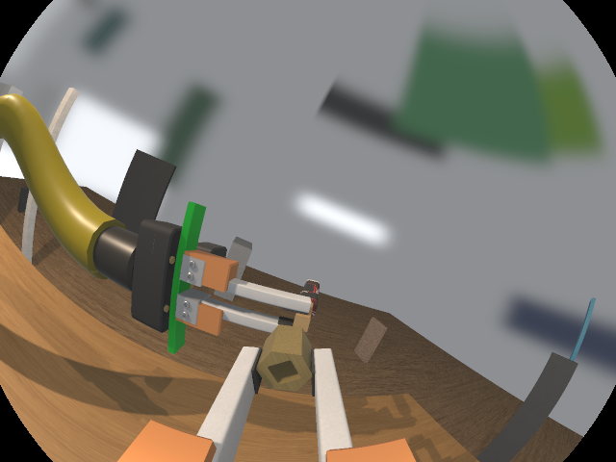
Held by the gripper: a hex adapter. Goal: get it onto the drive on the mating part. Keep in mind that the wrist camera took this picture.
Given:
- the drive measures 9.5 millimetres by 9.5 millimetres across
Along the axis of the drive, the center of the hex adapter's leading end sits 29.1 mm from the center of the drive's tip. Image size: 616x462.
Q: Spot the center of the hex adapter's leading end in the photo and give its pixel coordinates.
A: [288, 342]

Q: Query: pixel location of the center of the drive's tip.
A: [301, 323]

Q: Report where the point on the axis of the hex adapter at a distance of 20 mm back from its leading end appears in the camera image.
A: [285, 366]

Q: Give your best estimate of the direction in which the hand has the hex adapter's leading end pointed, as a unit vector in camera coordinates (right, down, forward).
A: [-0.01, 0.00, 1.00]

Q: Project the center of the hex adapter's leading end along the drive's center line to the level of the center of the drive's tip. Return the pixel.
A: [296, 322]

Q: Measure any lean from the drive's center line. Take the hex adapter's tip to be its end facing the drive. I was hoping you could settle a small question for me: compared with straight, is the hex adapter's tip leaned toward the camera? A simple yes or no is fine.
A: Yes

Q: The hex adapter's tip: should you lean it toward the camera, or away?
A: away

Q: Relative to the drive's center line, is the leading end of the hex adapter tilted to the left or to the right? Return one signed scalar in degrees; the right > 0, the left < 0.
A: -6

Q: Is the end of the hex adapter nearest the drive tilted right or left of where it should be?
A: left
